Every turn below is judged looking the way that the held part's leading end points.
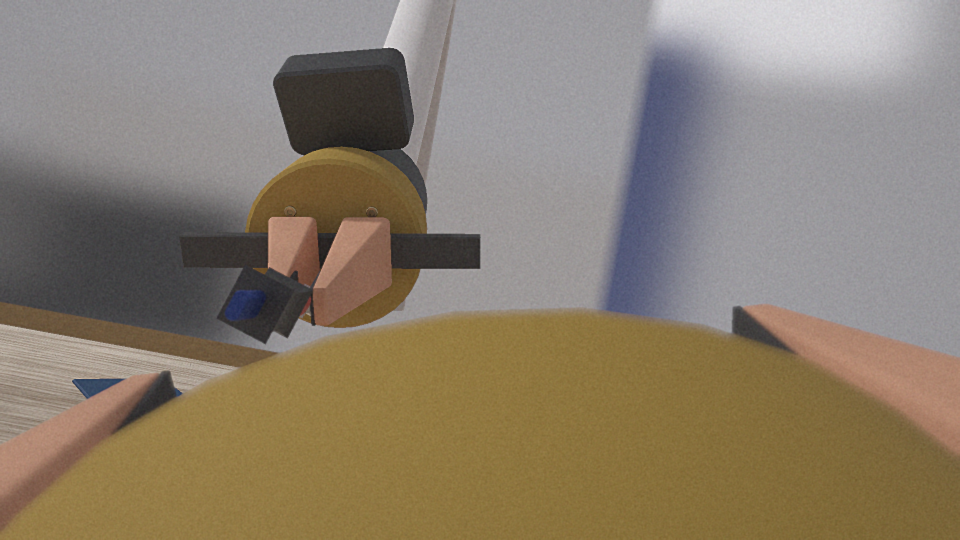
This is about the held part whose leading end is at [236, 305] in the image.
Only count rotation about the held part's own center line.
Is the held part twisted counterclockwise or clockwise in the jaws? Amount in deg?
Counterclockwise, 27 degrees
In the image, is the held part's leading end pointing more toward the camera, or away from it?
Toward
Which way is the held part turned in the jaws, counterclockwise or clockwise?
Counterclockwise
